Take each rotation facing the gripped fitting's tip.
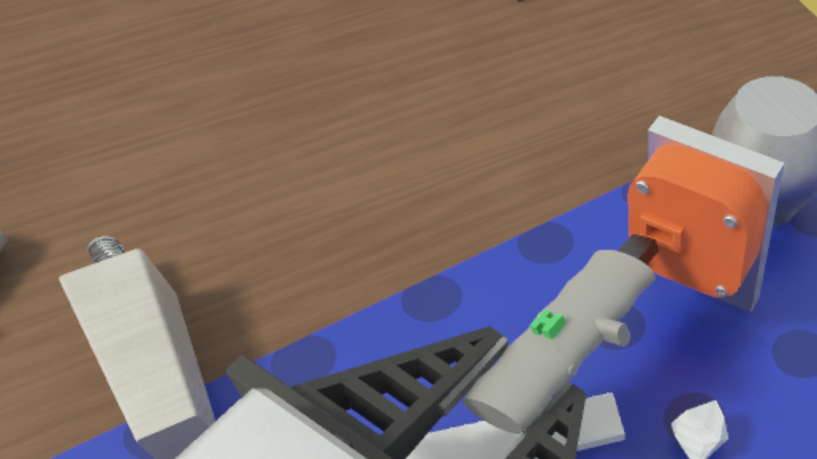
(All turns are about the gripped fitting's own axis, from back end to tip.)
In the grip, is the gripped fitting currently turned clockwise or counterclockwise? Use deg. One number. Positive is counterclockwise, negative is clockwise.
-30
